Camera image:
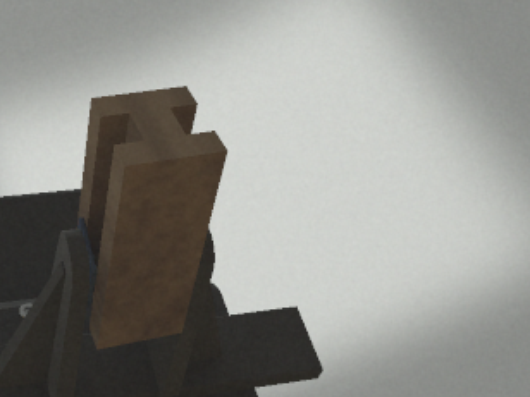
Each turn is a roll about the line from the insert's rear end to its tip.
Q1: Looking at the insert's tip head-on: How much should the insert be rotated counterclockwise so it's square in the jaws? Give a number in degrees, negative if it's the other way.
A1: -5
